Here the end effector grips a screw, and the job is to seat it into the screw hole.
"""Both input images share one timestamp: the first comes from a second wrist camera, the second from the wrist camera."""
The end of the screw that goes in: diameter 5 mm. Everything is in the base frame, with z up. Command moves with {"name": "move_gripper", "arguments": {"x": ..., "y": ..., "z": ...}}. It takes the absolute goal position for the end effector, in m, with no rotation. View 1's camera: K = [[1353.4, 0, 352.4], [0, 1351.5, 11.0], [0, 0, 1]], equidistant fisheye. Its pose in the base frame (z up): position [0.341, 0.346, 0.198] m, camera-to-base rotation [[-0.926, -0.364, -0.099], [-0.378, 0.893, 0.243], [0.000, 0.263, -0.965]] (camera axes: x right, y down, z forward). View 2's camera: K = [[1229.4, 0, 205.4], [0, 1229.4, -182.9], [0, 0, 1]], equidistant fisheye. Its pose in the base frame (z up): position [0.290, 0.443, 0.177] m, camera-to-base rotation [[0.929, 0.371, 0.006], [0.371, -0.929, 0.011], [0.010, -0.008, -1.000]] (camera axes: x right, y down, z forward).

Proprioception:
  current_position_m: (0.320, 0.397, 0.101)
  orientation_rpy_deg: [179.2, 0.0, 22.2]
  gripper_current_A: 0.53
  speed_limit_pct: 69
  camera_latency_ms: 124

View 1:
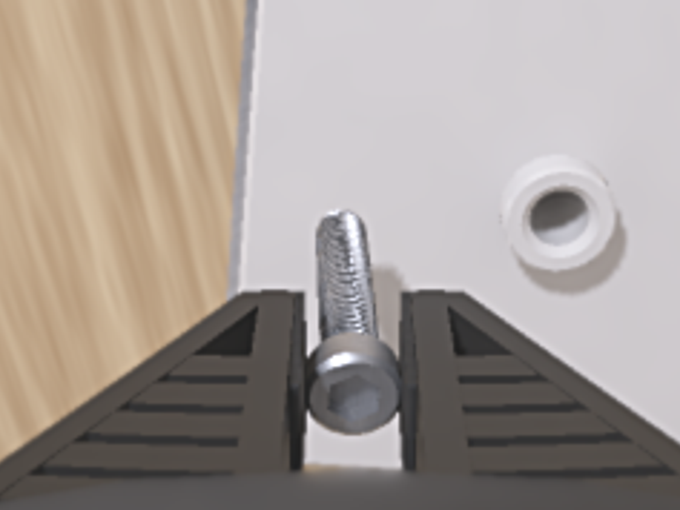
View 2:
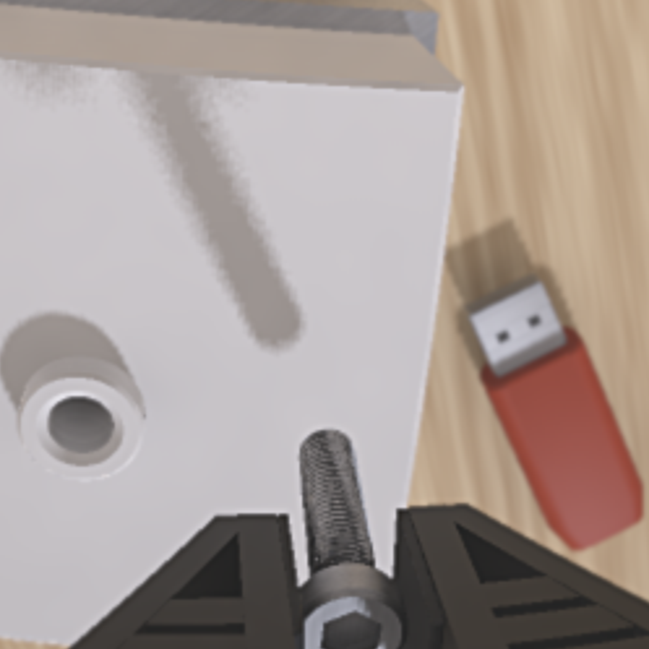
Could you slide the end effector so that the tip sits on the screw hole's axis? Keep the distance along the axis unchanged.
{"name": "move_gripper", "arguments": {"x": 0.300, "y": 0.389, "z": 0.101}}
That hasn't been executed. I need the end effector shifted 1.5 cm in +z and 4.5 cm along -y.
{"name": "move_gripper", "arguments": {"x": 0.320, "y": 0.352, "z": 0.116}}
